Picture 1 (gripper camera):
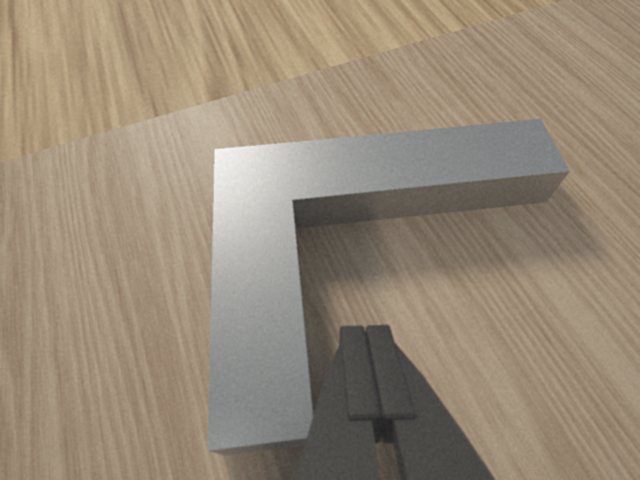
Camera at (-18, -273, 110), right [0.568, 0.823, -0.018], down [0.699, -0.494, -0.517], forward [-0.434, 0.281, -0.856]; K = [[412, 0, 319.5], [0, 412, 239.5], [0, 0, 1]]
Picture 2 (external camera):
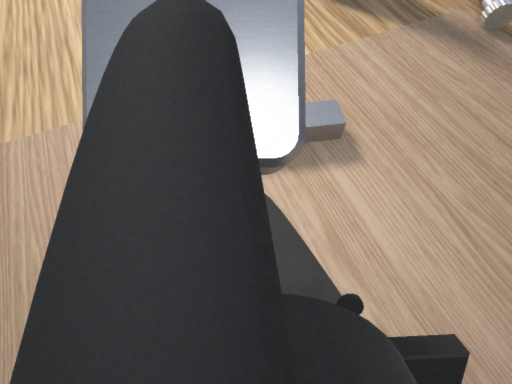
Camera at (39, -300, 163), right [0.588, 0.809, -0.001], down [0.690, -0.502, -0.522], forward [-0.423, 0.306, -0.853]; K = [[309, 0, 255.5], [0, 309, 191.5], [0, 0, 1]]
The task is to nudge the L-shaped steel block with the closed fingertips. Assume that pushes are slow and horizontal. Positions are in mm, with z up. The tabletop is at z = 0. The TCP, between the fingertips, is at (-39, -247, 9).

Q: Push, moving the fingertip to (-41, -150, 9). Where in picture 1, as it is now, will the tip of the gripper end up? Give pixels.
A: (601, 161)

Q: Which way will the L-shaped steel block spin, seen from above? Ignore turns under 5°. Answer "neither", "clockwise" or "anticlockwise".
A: neither
